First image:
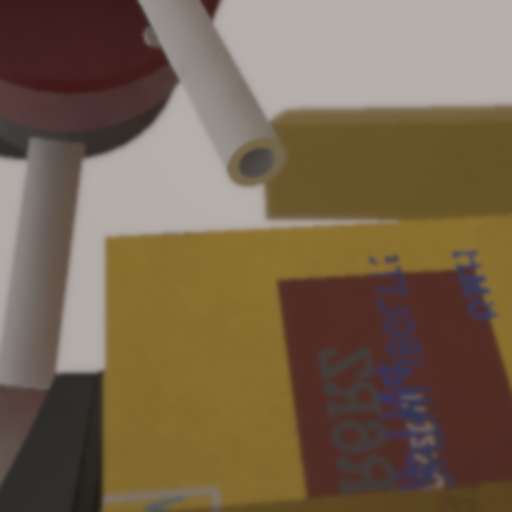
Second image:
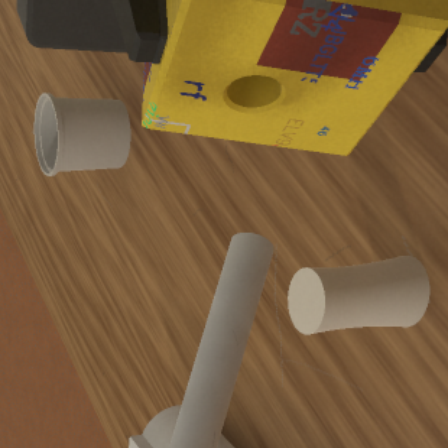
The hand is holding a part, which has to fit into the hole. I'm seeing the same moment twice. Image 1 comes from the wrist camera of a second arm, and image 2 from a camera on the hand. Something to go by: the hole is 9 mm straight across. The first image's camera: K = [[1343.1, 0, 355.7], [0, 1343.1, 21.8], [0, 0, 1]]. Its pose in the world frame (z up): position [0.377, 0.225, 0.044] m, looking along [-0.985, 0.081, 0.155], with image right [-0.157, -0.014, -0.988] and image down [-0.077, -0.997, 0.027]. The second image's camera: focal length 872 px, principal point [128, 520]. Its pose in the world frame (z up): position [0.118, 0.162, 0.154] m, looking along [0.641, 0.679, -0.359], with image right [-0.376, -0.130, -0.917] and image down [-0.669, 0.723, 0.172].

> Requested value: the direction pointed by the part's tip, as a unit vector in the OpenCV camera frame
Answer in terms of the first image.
[0.39, 0.54, -0.75]
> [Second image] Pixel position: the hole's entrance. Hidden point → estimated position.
[254, 95]
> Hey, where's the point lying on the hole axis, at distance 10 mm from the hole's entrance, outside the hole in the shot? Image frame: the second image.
[252, 151]
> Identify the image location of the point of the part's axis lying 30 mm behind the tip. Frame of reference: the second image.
[201, 419]
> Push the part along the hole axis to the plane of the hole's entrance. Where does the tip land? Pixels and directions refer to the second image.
[256, 87]
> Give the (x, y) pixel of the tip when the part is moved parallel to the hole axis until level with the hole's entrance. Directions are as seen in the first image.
[281, 346]
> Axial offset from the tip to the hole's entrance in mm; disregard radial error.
27.0 mm
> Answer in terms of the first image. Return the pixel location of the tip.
[256, 162]
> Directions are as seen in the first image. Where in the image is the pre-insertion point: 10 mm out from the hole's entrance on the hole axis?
[274, 257]
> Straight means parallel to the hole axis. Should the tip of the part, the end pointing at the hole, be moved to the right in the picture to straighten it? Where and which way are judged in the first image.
No
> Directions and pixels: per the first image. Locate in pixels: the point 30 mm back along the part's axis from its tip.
[178, 18]
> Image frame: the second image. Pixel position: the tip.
[252, 244]
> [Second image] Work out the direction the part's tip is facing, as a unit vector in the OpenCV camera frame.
[0.29, -0.94, 0.17]
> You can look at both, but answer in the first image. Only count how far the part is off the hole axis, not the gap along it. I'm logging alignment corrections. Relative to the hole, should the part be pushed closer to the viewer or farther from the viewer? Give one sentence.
It should be pushed closer to the viewer.
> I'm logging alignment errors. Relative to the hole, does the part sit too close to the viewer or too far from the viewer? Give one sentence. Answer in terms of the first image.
It sits too far from the viewer.
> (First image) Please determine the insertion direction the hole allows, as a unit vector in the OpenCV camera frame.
[0.15, 0.57, -0.81]
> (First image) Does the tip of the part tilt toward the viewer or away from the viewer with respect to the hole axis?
away
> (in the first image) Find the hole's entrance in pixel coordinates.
[284, 332]
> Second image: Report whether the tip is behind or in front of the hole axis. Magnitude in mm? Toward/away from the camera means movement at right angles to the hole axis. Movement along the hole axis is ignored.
in front, 2.0 mm
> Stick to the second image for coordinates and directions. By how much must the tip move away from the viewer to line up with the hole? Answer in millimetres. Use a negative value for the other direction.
2.0
